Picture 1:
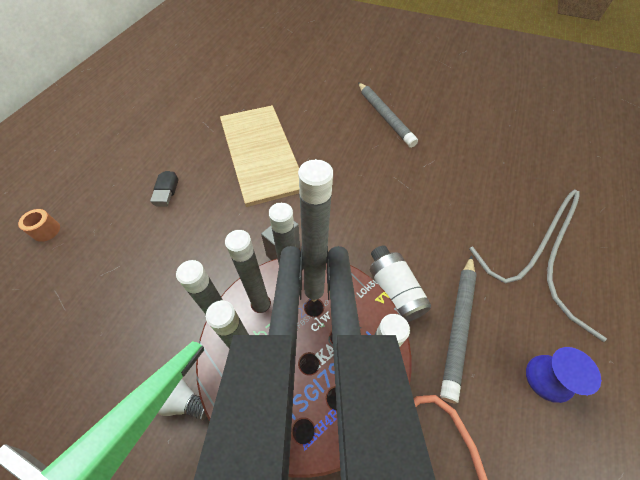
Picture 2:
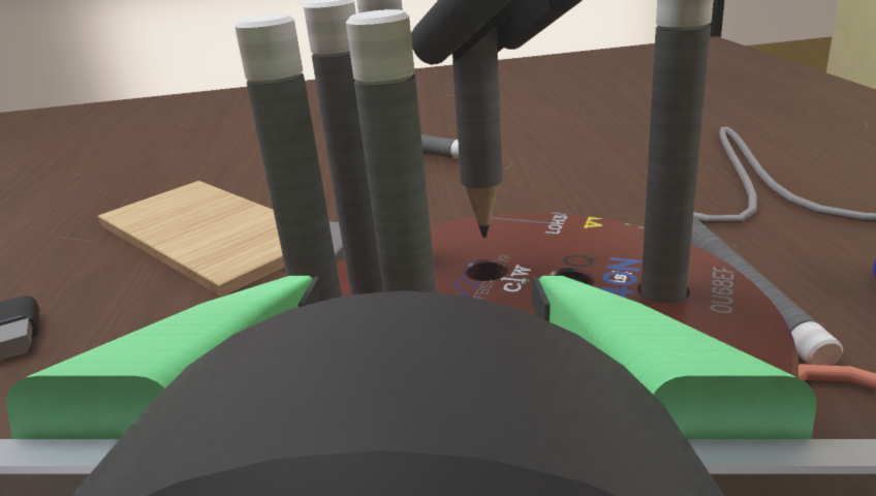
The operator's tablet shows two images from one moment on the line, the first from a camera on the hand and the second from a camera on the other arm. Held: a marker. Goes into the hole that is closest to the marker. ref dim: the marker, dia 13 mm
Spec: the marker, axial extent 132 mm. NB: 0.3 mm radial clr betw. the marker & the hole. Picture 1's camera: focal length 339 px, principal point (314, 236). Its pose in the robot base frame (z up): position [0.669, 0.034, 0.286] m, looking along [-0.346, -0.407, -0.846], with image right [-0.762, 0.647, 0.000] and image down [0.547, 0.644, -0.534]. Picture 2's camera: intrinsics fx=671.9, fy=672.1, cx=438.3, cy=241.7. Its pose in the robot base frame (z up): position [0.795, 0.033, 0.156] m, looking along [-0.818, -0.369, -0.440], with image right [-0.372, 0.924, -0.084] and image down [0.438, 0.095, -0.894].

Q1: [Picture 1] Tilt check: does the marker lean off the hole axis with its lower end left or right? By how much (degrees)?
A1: 0°
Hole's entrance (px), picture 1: (314, 307)
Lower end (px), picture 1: (314, 301)
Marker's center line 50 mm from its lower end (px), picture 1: (314, 269)
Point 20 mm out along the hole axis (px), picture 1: (314, 296)
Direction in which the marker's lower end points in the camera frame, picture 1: [-0.01, 0.53, 0.85]
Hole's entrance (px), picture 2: (486, 269)
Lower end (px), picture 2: (484, 236)
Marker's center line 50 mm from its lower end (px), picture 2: (476, 81)
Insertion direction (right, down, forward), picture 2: [0.08, 0.89, 0.44]
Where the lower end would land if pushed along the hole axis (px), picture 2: (486, 269)
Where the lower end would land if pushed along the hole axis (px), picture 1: (314, 307)

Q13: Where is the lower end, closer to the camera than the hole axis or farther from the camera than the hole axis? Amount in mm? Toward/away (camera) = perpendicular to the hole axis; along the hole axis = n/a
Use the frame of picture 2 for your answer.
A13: 0 mm

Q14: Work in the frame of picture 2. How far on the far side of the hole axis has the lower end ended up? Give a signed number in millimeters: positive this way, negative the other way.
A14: 0
